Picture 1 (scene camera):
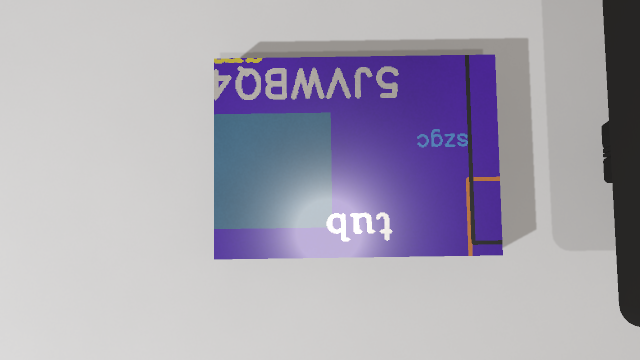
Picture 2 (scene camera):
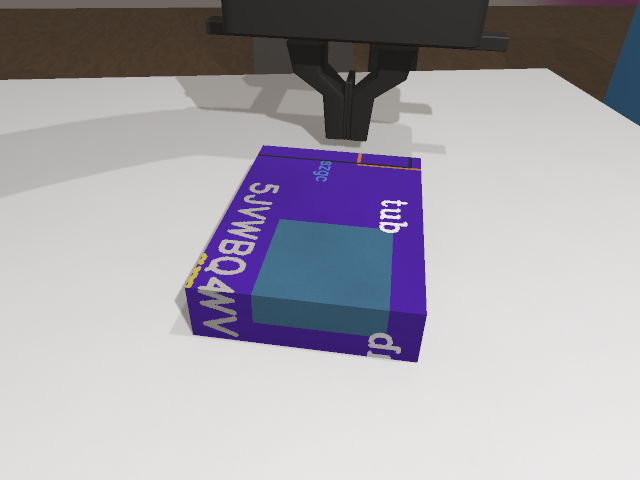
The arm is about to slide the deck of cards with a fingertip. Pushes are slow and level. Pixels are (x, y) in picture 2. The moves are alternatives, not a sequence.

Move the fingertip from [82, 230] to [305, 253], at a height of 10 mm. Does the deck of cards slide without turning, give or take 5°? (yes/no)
no

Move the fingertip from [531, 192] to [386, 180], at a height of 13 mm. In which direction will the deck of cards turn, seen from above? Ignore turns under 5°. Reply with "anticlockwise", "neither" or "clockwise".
anticlockwise

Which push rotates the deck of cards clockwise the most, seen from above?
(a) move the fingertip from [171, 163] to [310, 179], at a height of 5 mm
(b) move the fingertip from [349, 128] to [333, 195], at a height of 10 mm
(a)
